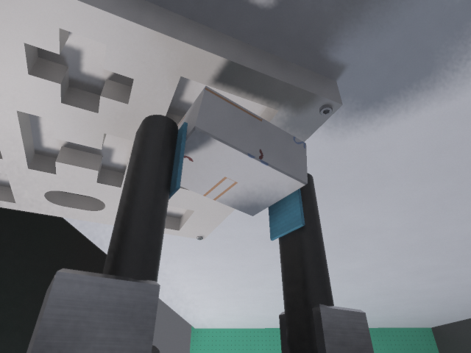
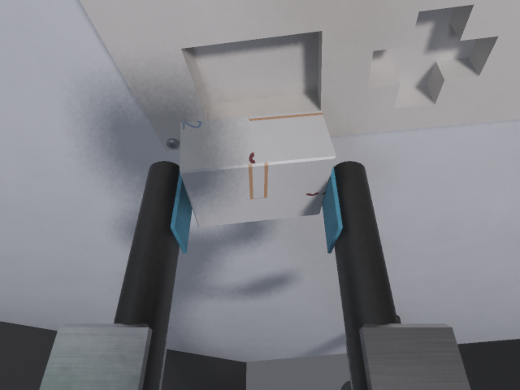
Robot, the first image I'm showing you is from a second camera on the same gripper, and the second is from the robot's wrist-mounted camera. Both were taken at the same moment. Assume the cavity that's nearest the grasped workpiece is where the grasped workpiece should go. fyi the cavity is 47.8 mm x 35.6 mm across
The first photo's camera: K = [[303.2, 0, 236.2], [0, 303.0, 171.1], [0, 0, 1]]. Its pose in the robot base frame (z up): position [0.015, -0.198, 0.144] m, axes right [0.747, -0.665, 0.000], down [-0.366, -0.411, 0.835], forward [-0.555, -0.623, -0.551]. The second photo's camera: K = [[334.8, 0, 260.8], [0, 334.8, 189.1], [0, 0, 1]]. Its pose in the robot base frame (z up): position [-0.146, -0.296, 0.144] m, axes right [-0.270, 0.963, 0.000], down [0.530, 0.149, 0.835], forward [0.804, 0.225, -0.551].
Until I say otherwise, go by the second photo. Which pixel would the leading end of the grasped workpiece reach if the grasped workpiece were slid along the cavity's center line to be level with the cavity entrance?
[253, 110]
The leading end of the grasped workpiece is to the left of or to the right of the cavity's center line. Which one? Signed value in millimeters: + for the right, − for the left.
-1
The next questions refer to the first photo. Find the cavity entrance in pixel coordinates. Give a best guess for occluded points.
[217, 119]
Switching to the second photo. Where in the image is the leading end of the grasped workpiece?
[253, 149]
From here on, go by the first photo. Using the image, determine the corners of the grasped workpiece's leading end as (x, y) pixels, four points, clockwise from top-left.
[206, 86], [304, 142], [256, 178], [170, 137]
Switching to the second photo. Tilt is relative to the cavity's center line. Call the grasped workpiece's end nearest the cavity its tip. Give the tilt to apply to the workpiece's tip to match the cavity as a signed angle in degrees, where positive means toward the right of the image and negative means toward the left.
+7°
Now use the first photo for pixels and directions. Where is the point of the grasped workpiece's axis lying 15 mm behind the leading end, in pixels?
[231, 167]
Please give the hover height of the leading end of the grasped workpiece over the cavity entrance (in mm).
21 mm
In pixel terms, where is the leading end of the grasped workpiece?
[235, 139]
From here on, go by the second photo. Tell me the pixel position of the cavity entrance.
[257, 83]
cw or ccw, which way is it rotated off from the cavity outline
cw
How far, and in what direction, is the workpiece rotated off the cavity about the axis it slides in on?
8 degrees clockwise
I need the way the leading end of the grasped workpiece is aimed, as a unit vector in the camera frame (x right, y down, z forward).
[-0.12, -0.82, 0.56]
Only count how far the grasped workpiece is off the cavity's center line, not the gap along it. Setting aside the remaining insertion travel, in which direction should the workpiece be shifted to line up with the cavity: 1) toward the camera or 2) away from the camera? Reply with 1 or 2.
1
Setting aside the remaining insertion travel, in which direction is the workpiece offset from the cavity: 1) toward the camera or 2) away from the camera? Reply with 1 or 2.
2
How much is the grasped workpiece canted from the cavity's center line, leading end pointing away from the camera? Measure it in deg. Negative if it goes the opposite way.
1
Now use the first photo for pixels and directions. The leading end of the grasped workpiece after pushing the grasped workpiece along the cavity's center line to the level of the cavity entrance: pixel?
[235, 103]
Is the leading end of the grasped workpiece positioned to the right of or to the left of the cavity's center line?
right
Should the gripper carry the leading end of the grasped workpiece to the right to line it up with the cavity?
no
